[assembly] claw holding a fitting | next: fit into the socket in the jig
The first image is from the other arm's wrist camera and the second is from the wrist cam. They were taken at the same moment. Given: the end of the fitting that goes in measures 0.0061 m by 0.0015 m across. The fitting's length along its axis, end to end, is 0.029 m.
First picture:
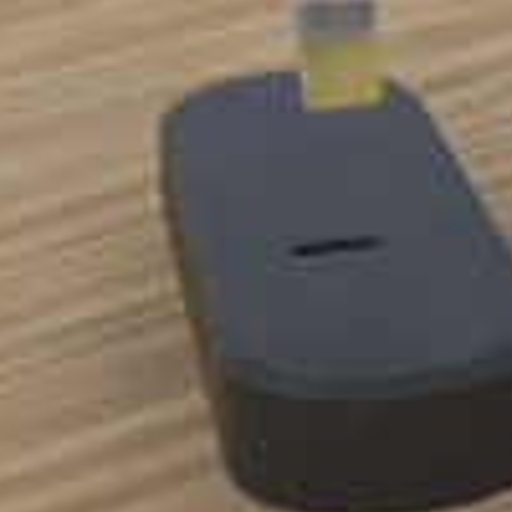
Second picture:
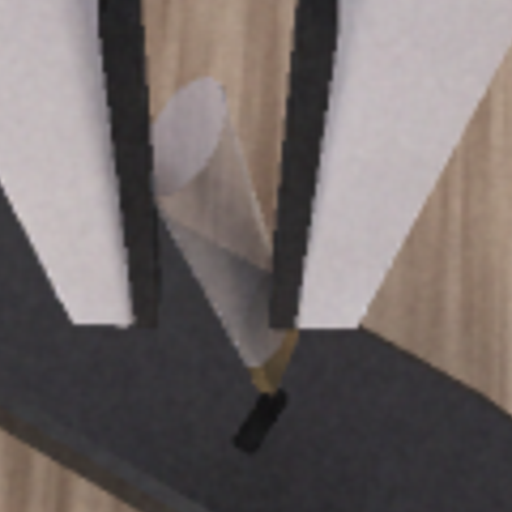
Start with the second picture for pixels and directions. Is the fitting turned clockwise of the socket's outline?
No.
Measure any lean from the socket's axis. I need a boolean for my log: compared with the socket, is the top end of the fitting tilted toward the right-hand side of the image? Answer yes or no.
no
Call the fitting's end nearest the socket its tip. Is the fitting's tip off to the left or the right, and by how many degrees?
The right, 15°
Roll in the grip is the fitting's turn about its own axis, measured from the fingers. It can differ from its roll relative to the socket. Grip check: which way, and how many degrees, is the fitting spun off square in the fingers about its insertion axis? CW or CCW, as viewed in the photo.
CW 20°
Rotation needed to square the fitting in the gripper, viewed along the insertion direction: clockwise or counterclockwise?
Counterclockwise
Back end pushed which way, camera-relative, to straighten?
Toward the camera.
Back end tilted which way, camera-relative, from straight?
Away from the camera.
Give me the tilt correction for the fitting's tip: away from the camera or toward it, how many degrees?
Away from the camera, 7°
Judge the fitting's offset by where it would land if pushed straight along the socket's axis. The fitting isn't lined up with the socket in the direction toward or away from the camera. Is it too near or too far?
Too far
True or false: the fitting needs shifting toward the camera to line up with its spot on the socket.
True
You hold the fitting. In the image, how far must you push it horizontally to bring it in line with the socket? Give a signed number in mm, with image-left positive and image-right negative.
+1.2 mm
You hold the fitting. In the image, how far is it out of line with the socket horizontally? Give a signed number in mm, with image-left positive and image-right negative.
-1.2 mm
